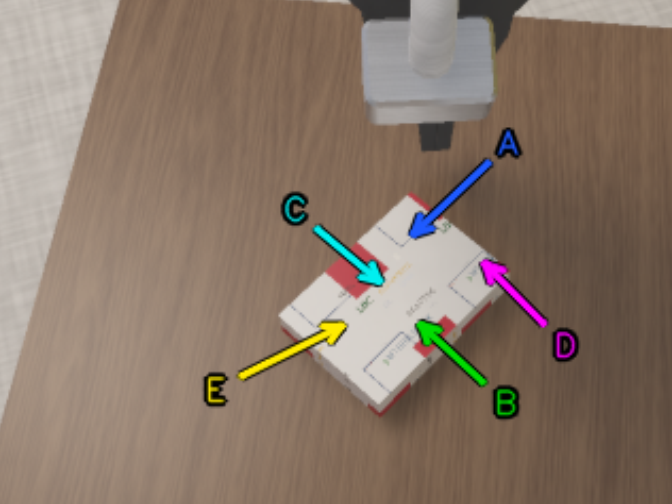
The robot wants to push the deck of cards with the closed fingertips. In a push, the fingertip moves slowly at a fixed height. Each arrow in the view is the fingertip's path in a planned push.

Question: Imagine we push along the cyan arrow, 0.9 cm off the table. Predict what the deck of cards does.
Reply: It slides along with almost no turn.
